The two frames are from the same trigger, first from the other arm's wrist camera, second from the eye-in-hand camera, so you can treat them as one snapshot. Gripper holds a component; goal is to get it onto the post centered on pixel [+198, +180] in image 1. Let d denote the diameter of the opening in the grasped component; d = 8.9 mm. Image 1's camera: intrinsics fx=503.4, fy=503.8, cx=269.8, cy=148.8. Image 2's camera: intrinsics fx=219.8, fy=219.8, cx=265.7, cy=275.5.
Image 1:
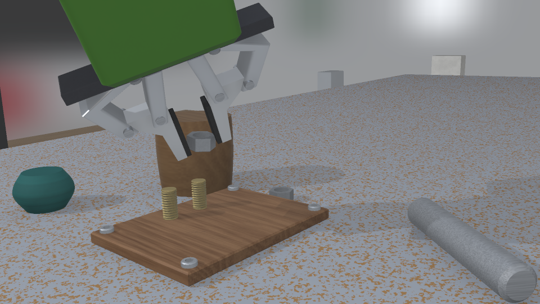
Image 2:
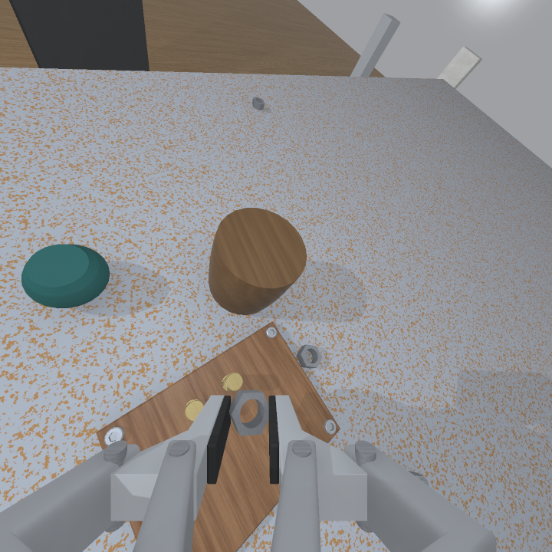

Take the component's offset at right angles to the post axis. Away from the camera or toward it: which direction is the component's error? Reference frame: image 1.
Toward the camera.

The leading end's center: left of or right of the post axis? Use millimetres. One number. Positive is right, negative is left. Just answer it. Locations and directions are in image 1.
2.2

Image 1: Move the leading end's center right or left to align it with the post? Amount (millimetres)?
2.2 mm left

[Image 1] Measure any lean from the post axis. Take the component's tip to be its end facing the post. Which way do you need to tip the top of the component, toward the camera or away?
away

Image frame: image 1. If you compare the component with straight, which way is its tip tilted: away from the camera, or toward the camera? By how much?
Away from the camera, 7.4 degrees
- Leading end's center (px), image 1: (201, 147)
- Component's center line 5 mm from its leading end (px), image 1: (201, 138)
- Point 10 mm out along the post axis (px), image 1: (197, 161)
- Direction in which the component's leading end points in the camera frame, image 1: [-0.06, 0.94, 0.33]
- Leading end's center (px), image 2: (246, 409)
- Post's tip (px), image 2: (235, 381)
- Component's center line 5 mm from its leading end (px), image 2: (250, 412)
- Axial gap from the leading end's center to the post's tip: 19.6 mm
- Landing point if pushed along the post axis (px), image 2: (236, 406)
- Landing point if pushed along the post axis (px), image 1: (203, 184)

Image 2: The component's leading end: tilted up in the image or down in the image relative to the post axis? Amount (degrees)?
7.7° up

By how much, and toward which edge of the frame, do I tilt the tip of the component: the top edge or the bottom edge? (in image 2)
7.7° toward the bottom edge
